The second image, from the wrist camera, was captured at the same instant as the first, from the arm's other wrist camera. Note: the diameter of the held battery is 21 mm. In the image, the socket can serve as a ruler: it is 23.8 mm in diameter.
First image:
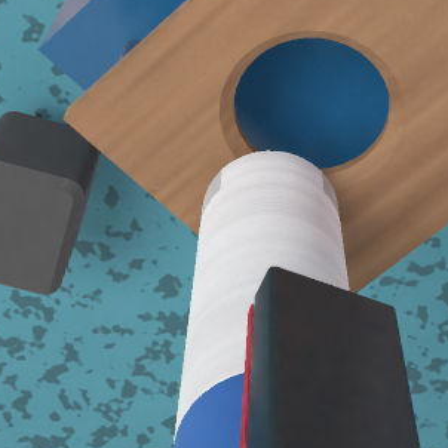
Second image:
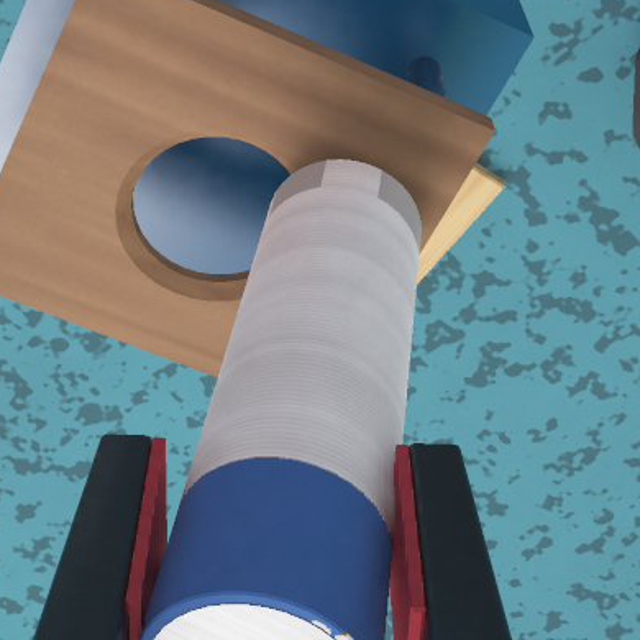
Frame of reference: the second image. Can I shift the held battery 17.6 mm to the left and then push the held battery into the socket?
No. Tilt the held battery's back end 8 deg to the right, pivoting on its tip. Then make that move, and guide it straight in.

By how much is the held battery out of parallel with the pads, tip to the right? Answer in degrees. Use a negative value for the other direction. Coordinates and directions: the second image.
+8

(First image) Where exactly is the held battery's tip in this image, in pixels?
[270, 212]

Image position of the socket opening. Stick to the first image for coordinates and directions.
[311, 114]

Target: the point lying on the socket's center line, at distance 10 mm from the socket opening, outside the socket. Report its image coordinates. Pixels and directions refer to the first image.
[311, 149]

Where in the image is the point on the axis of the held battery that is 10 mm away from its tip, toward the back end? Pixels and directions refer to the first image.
[270, 244]

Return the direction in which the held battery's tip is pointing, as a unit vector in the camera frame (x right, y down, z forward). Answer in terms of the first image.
[-0.02, -0.25, 0.97]

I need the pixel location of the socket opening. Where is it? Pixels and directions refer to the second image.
[215, 218]

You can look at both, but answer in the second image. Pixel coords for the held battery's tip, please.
[344, 224]

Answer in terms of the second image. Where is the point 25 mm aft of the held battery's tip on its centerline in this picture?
[321, 342]

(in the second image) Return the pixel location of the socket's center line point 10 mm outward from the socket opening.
[210, 261]

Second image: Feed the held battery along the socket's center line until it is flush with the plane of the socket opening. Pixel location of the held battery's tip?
[344, 219]

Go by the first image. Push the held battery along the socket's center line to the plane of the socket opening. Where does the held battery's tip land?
[270, 207]

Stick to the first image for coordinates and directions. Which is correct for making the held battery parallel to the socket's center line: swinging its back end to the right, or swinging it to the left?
Left

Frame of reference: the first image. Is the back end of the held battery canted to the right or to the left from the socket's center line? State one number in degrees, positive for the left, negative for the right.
-2
